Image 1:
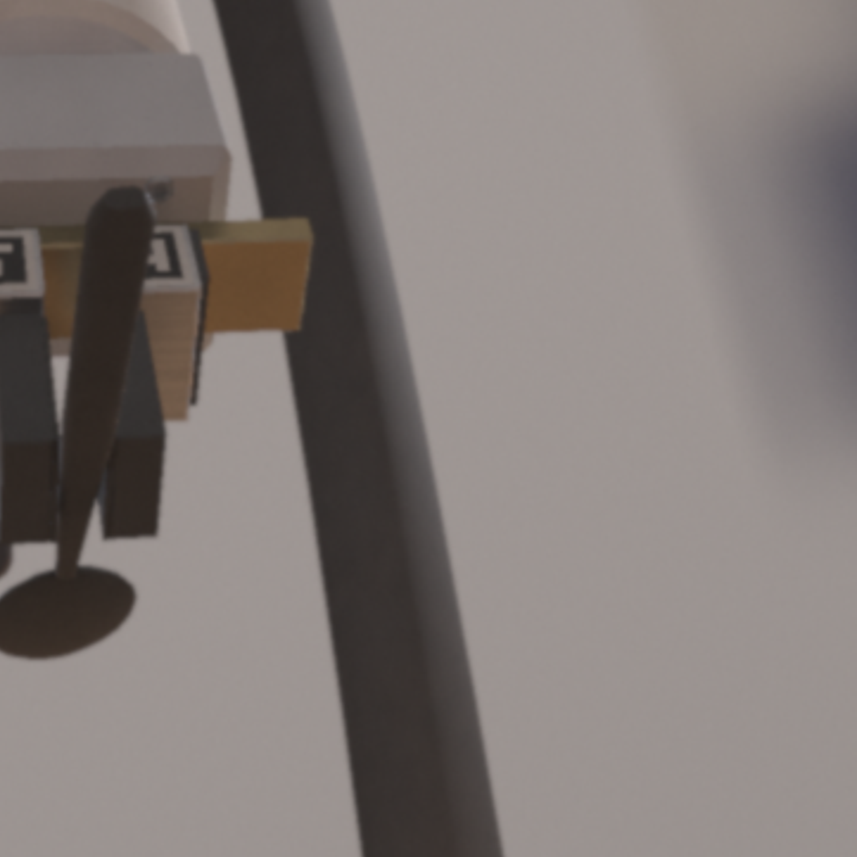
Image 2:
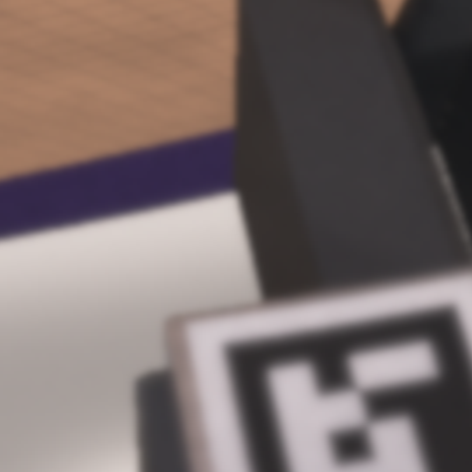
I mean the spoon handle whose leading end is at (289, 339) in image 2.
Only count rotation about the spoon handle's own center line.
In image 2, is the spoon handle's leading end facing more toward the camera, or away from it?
Away

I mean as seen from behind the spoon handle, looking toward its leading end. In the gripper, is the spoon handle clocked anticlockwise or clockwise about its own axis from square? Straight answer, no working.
Clockwise
